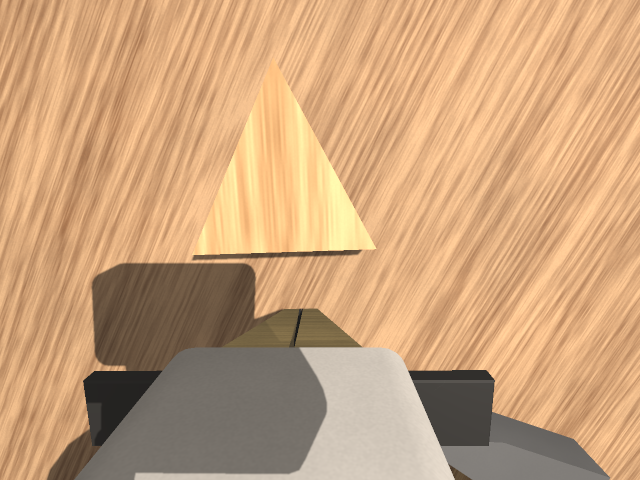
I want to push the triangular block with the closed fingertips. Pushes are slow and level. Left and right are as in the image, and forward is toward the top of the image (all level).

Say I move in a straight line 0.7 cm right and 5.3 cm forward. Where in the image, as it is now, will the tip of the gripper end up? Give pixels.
[317, 204]

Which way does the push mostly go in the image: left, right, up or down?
up

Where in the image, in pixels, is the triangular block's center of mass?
[282, 190]

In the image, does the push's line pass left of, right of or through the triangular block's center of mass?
Right of it

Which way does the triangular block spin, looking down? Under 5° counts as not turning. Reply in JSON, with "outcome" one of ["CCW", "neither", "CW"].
{"outcome": "CCW"}
